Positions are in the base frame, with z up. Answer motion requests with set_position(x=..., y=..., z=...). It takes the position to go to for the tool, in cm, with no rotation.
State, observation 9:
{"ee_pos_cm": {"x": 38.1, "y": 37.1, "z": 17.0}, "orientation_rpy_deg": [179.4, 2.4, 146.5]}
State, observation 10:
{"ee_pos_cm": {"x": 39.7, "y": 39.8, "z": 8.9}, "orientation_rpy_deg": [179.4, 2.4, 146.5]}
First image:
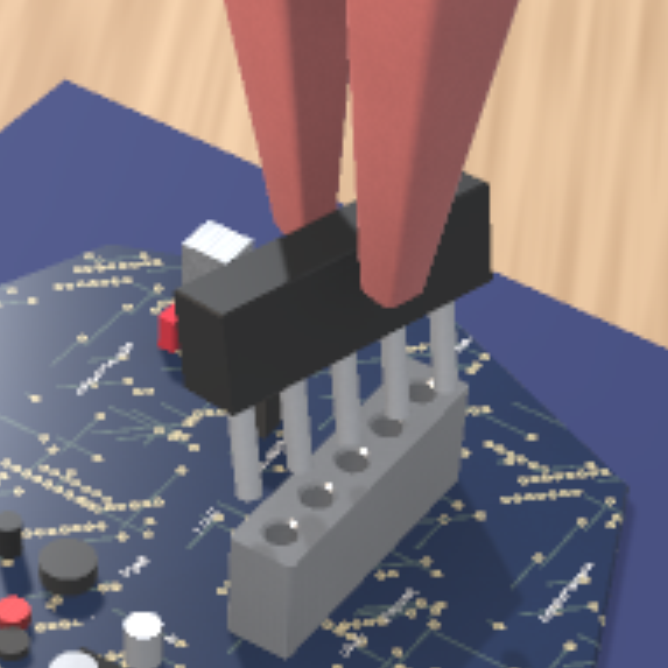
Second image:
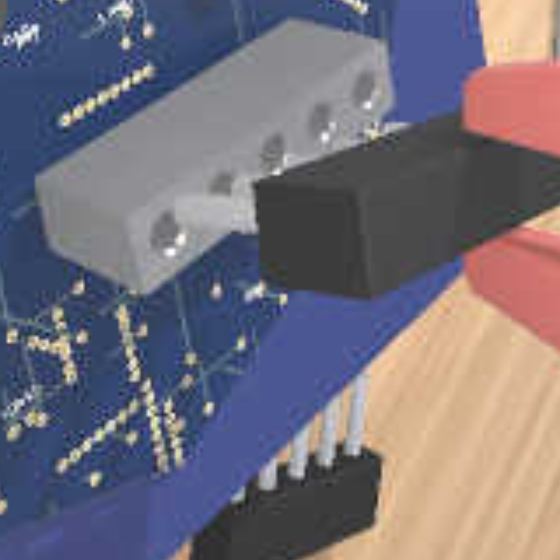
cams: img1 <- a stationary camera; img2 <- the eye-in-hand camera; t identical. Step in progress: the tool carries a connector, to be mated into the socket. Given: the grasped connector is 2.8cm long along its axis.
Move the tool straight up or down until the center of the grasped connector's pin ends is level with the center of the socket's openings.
set_position(x=39.7, y=39.8, z=8.5)
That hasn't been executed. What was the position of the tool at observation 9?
{"x": 38.1, "y": 37.1, "z": 17.0}
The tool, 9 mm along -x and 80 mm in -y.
set_position(x=38.8, y=31.8, z=8.9)
